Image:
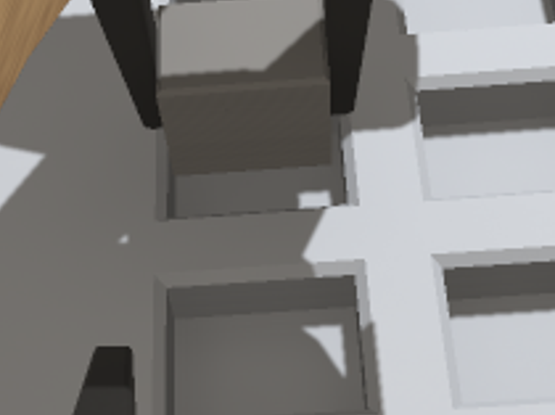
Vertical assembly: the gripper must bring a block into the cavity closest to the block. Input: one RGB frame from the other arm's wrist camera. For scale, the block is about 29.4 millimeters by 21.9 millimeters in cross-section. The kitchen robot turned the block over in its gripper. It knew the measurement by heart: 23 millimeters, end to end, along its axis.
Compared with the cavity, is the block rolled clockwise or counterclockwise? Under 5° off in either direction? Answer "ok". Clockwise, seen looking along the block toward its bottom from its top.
ok

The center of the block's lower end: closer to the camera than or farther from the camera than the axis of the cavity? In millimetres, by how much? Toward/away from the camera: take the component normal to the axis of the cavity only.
2.4 mm closer

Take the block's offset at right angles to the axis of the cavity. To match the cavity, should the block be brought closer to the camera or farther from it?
Farther

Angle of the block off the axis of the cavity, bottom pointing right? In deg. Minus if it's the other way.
0.0

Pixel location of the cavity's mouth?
(254, 149)

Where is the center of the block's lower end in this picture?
(251, 128)

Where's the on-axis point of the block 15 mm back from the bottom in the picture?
(244, 73)

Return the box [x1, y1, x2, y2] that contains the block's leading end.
[179, 83, 327, 175]

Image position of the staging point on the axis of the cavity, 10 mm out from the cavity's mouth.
(250, 115)

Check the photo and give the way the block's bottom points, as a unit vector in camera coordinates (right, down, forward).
[0.07, 0.52, 0.85]

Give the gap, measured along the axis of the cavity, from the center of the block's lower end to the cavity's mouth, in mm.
9.1

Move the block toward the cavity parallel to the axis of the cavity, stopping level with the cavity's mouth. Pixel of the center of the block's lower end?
(255, 158)

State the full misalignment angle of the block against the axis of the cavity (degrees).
0.1
